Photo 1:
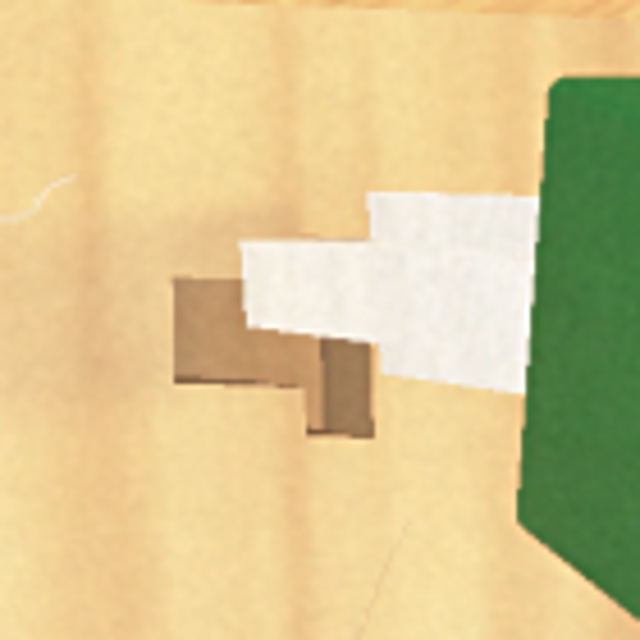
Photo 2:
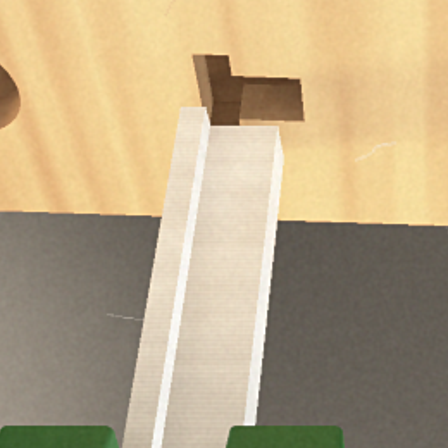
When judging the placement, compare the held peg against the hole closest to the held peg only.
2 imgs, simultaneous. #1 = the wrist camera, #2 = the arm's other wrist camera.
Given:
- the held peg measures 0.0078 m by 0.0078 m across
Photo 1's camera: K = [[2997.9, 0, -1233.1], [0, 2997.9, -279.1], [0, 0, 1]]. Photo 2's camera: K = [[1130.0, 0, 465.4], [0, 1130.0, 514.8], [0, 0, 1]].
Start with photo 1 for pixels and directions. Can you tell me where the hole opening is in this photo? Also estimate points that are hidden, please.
(272, 334)

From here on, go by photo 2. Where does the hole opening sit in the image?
(251, 98)

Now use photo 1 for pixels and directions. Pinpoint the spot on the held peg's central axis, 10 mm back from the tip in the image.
(455, 294)

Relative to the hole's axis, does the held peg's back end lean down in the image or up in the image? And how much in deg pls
0°

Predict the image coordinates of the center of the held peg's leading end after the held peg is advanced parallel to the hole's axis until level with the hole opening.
(302, 280)

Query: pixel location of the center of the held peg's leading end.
(330, 282)

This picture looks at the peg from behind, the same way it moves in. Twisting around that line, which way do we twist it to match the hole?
Clockwise.

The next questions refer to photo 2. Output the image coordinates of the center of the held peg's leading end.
(236, 140)

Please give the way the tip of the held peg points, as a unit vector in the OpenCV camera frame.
[0.00, -0.88, 0.48]

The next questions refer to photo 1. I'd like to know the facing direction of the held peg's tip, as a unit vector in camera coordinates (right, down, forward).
[0.01, 0.14, 0.99]

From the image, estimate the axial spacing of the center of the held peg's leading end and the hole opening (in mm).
2.5 mm

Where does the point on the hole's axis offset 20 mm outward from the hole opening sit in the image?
(528, 367)

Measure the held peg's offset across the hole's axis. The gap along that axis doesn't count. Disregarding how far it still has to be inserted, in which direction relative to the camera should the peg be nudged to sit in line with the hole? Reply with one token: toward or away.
toward

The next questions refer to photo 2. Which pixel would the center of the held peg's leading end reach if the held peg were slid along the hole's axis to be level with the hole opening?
(238, 120)
